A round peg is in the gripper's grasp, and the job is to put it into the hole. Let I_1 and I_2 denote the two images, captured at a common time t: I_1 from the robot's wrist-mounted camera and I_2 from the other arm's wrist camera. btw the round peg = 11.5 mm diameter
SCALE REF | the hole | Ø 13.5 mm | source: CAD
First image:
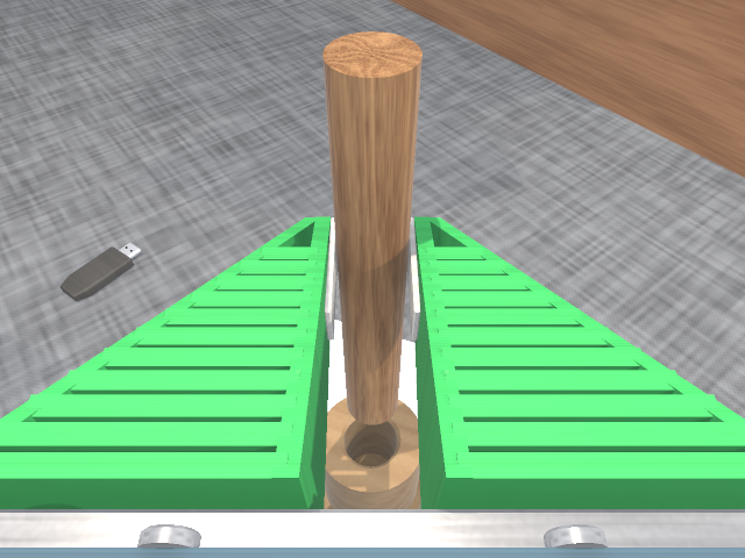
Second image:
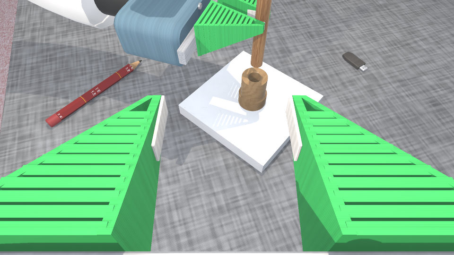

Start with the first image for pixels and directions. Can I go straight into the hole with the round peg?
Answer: Yes. It's lined up and straight, so push it straight in.
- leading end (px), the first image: [372, 401]
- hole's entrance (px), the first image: [370, 438]
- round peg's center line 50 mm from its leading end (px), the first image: [372, 241]
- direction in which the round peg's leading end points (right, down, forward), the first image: [0.00, 0.67, 0.74]
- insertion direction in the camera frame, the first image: [0.00, 0.67, 0.74]
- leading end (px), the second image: [256, 63]
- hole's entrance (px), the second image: [254, 76]
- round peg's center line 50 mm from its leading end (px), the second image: [262, 18]
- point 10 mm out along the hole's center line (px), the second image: [255, 69]
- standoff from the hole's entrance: 18.6 mm
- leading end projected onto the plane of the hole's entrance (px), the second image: [254, 77]
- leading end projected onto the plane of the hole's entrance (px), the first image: [372, 438]
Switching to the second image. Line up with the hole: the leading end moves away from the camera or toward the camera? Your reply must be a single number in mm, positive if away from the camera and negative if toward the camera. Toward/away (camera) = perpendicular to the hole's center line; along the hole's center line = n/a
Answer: +0.5
